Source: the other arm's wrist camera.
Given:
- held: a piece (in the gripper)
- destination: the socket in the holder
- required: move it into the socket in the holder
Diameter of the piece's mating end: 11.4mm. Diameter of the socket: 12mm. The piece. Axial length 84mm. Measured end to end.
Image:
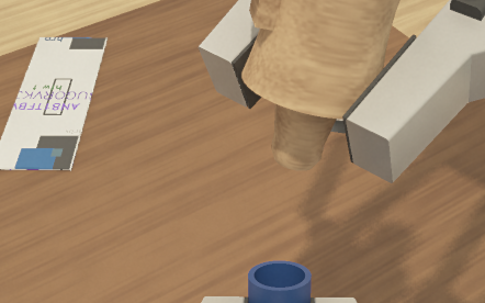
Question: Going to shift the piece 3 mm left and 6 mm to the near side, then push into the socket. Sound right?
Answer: Not yet. Swing the piece's tail end 11 deg left and 7 deg to the far side, pivoting on its tip. Then make that move, and slide it straight in.
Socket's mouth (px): (279, 275)
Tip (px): (293, 161)
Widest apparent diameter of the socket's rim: 51 px
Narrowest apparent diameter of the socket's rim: 24 px
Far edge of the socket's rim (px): (280, 263)
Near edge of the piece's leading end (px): (293, 170)
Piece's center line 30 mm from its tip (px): (326, 27)
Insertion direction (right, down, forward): [-0.01, 0.90, 0.44]
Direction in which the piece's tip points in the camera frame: [-0.21, 0.82, 0.54]
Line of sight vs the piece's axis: 65 deg
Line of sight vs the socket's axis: 62 deg
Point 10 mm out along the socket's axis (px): (279, 235)
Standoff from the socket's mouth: 26 mm
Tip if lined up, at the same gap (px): (280, 170)
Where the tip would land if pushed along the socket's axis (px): (292, 262)
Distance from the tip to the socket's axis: 7 mm
